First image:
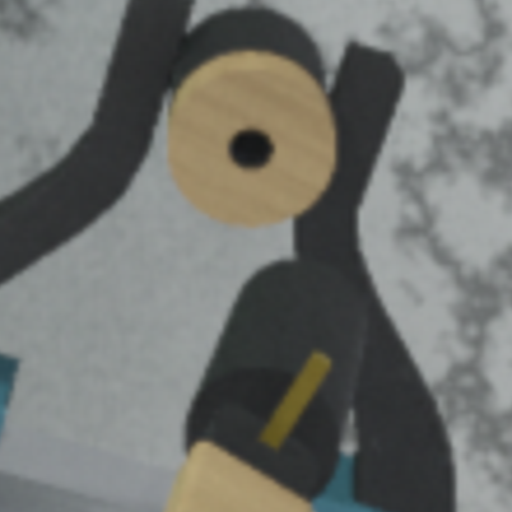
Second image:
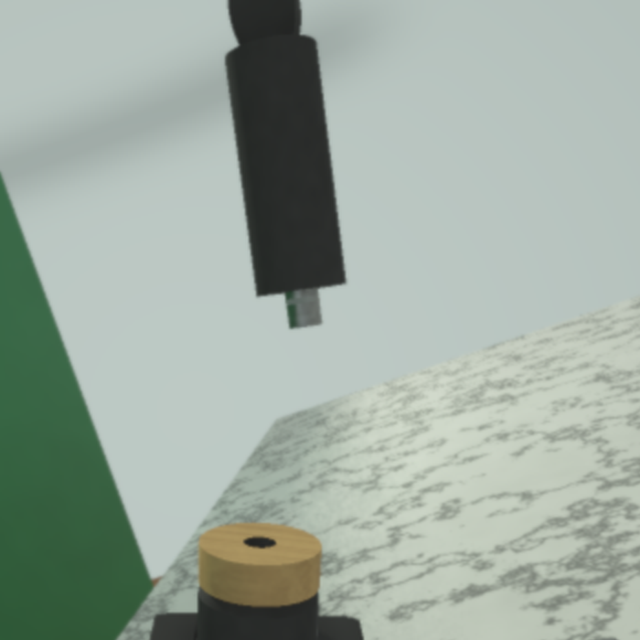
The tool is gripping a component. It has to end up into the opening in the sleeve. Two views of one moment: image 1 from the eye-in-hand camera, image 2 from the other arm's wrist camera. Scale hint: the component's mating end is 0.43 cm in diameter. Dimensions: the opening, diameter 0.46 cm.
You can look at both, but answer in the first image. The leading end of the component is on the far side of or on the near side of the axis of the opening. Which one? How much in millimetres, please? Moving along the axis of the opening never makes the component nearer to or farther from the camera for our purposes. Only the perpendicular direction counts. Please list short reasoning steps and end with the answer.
The first image: tip at (304, 306), opening at (250, 149)
The second image: tip at (305, 326), opening at (259, 542)
Let g be the gap along the axis, d the offset away from the first image's camera, and s the offset to the right in the first image
s ≈ 3.8 mm
In the first image it looks 14.1 mm out along the axis: 0.35 g + 0.94 d - 0.02 s = 14.1
In the second image it looks 27.6 mm out along the axis: 0.94 g - 0.32 d + 0.13 s = 27.6
Solving: g = 30.1 mm, d = 3.9 mm
Answer: 3.9 mm to the far side
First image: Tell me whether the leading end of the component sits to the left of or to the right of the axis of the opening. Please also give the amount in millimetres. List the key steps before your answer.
Tip at (304, 306), opening at (250, 149)
Gap along the axis ≈ 30.2 mm
Pushed straight in, it lands at (291, 182)
Its miss has a component of 38.1 px right
Scale that way ≈ 9.99 px/mm
Offset = 38.1 / 9.99 = 3.8 mm
Answer: 3.8 mm right
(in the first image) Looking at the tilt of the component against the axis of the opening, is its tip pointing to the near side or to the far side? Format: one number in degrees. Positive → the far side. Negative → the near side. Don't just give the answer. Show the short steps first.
Tip at (304, 306)
30 mm back along its center line: (267, 421)
If it were straight, that would be at (320, 470)
The difference has a component of 49.4 px to the near side
At about 11.88 px/mm, that's 49.4 / 11.88 = 4.2 mm
Its tail end leans asin(4.2 / 30) = 8° that way, so its tip points to the far side
Answer: 8
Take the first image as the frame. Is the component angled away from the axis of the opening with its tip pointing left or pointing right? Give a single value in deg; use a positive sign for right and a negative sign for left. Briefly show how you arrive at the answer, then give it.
Tip at (304, 306)
30 mm back along its center line: (267, 421)
If it were straight, that would be at (320, 470)
The difference has a component of 48.8 px left
At about 13.39 px/mm, that's 48.8 / 13.39 = 3.6 mm
Its tail end leans asin(3.6 / 30) = 7° that way, so its tip points right
Answer: 7
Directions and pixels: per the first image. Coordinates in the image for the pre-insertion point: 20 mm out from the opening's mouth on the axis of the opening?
(255, 224)
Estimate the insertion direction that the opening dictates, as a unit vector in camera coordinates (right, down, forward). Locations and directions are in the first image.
[0.09, -0.33, 0.94]
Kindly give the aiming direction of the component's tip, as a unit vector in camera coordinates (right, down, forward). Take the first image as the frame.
[0.23, -0.20, 0.95]
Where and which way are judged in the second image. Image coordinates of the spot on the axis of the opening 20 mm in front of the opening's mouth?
(264, 400)
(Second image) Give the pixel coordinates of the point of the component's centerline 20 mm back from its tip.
(285, 169)
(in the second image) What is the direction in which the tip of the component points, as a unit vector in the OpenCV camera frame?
[0.14, 0.99, 0.10]
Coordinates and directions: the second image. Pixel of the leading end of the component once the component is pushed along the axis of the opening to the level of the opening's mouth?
(296, 549)
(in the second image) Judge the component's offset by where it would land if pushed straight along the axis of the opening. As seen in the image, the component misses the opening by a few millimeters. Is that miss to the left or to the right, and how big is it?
To the right, 5.0 mm
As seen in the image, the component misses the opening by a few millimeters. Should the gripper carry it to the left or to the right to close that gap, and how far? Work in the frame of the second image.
To the left, 5.0 mm
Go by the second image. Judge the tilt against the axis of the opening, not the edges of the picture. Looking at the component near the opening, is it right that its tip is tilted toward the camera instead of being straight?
Yes
